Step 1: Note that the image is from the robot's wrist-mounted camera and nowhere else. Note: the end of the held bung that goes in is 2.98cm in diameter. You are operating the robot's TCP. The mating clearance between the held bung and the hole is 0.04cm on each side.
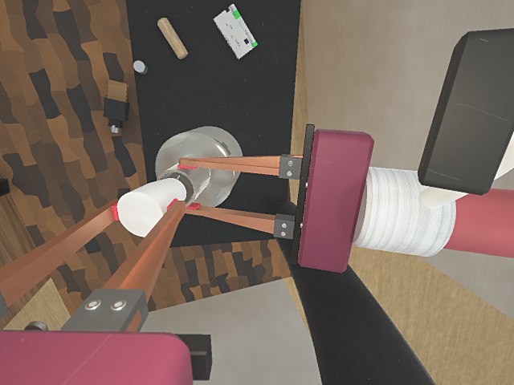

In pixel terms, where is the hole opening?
(176, 189)

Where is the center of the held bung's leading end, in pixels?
(172, 191)

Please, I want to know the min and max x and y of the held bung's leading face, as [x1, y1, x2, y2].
[159, 177, 186, 204]

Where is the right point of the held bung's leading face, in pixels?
(186, 192)

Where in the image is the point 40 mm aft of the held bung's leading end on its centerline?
(144, 212)

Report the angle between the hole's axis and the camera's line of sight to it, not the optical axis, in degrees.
30°

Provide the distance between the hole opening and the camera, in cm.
21.7 cm

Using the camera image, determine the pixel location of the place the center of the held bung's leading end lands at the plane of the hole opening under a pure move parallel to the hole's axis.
(178, 186)

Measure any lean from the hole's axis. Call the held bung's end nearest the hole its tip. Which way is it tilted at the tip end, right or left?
right

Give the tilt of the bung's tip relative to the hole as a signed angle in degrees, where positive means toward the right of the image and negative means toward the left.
+4°

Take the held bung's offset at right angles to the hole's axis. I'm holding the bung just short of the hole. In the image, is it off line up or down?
up

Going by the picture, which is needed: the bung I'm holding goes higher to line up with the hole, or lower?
lower

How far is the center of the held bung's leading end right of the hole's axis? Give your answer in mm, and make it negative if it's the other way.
+2
